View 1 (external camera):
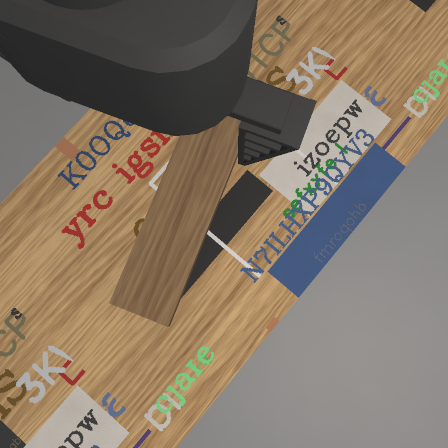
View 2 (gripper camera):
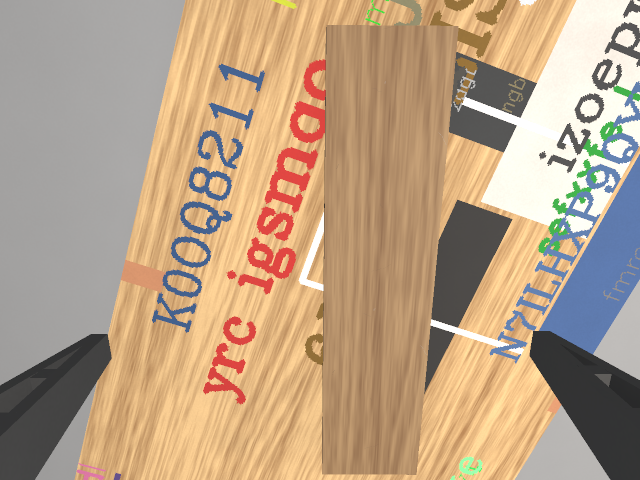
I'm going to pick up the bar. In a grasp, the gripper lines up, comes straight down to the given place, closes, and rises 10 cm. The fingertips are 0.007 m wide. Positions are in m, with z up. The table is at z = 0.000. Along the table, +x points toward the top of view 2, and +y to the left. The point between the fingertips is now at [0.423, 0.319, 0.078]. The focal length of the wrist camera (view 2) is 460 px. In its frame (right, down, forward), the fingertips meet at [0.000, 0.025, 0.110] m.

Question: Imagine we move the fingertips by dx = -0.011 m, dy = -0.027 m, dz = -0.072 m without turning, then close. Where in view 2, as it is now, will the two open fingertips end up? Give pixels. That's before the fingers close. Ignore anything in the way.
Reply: [260, 270] and [515, 269]

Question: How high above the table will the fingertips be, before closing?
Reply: 0.005 m

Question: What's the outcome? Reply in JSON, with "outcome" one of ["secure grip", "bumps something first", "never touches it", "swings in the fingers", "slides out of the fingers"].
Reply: {"outcome": "secure grip"}
